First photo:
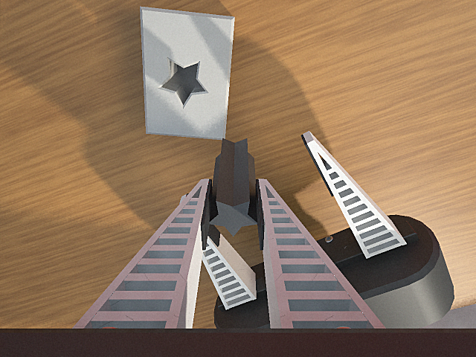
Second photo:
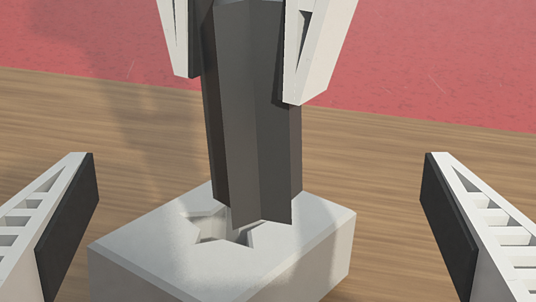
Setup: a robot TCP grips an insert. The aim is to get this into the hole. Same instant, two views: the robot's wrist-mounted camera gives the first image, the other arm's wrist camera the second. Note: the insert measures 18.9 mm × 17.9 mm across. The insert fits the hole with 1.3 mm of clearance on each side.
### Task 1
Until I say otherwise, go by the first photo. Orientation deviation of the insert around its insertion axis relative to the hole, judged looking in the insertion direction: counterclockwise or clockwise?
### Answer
counterclockwise
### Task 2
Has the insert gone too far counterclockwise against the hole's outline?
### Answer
Yes
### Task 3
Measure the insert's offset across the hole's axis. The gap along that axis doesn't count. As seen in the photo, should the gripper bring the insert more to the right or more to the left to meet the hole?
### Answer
It should bring it more to the left.
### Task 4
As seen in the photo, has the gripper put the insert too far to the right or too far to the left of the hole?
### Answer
It has put it too far to the right.
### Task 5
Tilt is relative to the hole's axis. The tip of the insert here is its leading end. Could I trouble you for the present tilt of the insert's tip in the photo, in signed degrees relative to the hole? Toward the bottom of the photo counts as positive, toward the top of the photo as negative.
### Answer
-9°
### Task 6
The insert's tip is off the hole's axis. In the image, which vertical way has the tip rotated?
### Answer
Up
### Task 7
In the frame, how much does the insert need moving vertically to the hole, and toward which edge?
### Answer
28.3 mm, toward the top edge
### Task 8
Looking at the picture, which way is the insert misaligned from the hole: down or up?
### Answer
Down
